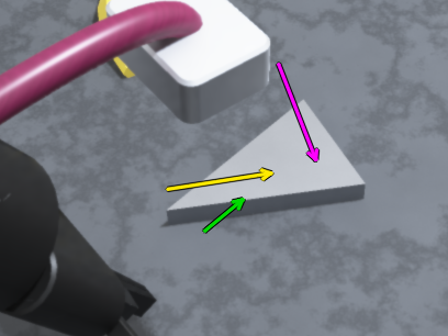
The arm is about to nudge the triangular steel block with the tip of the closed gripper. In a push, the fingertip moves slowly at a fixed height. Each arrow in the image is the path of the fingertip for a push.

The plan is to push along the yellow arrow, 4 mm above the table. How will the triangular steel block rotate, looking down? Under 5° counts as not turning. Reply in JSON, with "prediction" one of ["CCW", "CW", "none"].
{"prediction": "CCW"}
